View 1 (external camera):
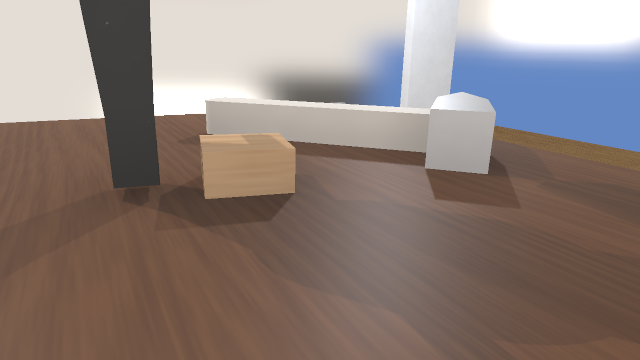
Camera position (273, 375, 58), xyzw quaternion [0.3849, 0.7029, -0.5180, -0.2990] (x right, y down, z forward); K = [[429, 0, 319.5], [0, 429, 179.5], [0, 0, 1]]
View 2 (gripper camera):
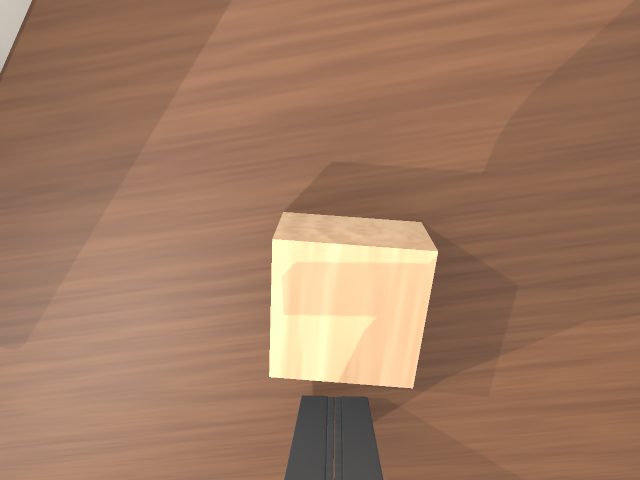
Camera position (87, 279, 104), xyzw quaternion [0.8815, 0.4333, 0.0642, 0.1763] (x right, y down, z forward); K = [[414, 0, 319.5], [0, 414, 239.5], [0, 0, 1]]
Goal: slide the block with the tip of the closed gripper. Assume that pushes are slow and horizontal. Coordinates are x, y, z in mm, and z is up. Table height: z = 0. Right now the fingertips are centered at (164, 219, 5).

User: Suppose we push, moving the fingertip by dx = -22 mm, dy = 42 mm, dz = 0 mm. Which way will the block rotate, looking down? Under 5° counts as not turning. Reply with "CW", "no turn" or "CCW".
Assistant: CCW

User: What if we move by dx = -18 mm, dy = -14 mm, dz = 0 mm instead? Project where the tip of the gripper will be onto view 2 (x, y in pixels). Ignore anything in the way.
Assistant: (263, 402)
